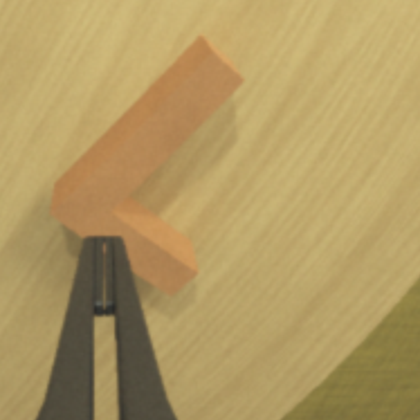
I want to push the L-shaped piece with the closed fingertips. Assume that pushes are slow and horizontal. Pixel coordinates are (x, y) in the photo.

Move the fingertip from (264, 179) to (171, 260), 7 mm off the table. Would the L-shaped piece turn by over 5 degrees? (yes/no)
yes
